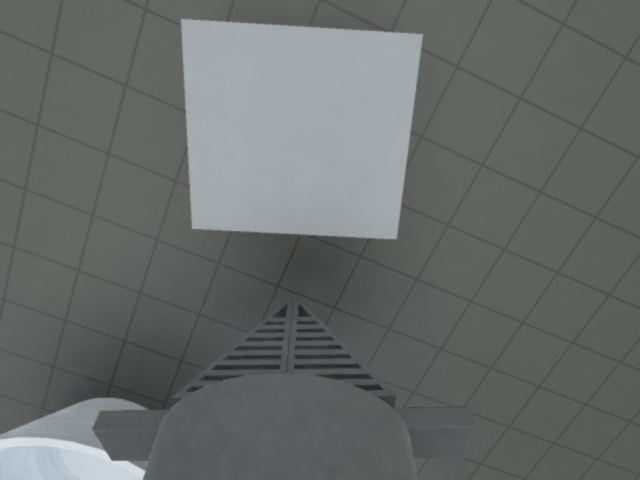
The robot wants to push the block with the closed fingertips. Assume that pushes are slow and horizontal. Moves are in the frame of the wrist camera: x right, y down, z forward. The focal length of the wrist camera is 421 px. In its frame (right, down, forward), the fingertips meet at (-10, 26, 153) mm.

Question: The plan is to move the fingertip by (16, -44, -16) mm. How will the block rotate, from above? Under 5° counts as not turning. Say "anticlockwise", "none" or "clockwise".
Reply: anticlockwise

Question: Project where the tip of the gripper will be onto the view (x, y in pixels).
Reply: (338, 184)

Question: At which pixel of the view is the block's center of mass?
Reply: (300, 132)
